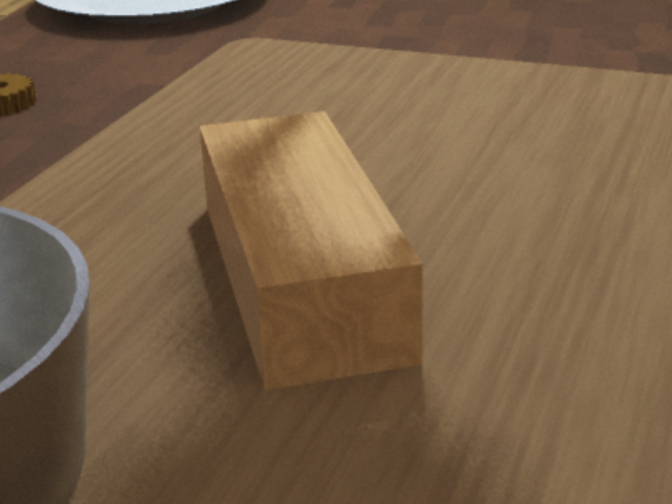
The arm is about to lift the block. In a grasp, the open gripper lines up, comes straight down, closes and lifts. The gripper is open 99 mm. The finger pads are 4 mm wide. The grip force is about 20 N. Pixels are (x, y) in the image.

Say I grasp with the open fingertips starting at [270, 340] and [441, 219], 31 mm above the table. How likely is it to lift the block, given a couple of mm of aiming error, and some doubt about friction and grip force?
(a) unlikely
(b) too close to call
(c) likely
a
